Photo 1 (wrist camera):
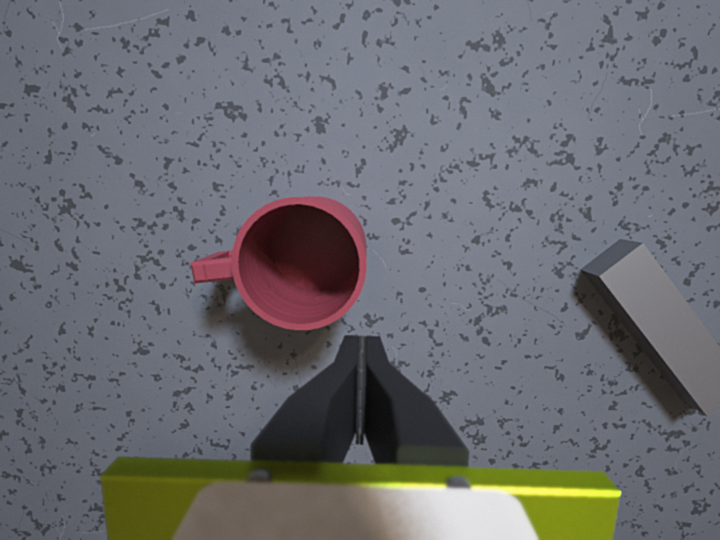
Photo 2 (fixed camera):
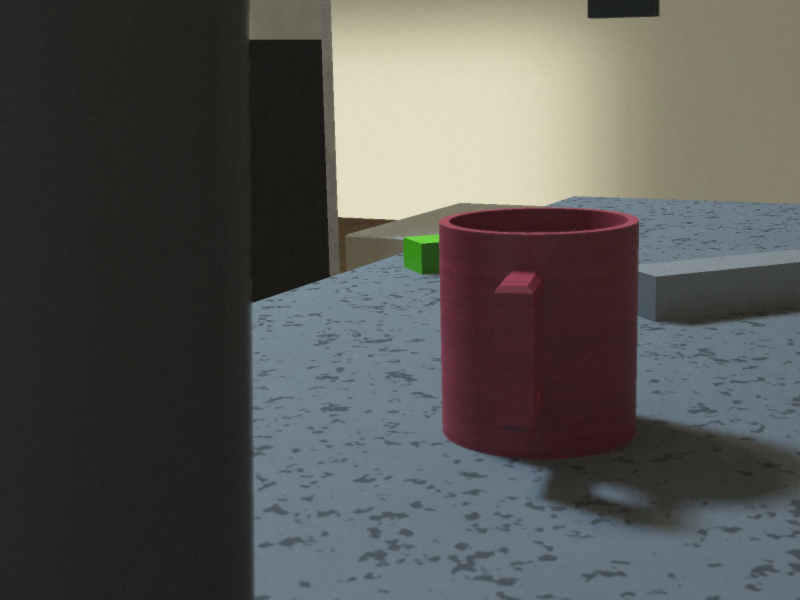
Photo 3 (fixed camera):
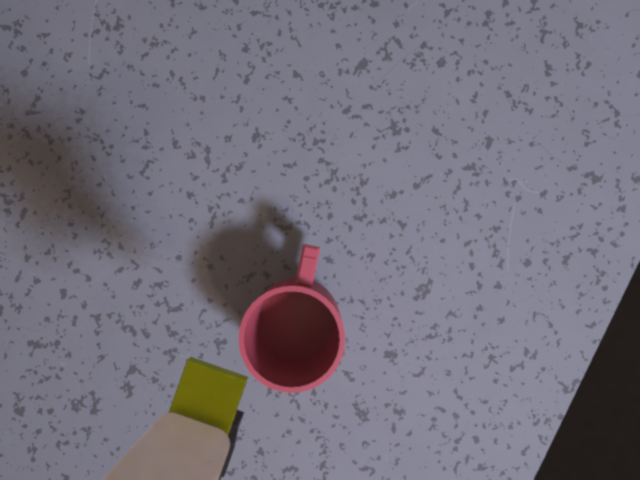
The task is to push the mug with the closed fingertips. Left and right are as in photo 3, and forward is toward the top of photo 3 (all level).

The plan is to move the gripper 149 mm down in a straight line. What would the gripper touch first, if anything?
The mug
